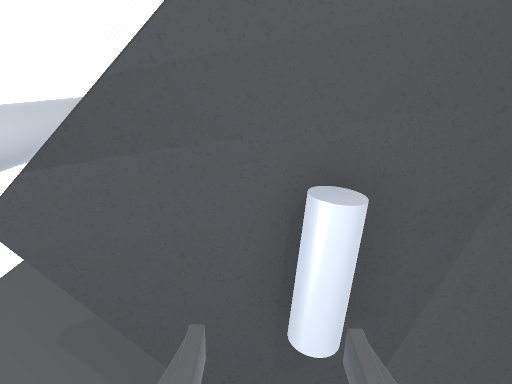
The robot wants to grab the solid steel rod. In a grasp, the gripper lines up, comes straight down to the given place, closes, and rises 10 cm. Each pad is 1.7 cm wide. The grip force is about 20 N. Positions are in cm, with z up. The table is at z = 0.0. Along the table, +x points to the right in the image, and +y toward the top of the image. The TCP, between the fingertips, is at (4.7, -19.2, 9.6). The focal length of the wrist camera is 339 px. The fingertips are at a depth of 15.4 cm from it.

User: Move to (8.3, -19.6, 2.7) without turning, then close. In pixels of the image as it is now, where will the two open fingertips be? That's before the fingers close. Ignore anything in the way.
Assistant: (276, 270) and (373, 273)

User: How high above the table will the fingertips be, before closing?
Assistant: 2.7 cm

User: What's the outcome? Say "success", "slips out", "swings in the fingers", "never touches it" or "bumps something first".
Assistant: slips out

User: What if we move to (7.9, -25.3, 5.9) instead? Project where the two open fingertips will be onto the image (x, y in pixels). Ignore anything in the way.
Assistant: (270, 378) and (373, 381)

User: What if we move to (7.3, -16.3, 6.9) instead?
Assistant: (263, 256) and (389, 259)

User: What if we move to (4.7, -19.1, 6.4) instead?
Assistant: (214, 298) and (330, 301)

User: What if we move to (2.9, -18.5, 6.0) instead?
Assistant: (182, 283) and (297, 286)

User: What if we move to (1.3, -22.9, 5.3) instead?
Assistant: (162, 339) and (266, 342)
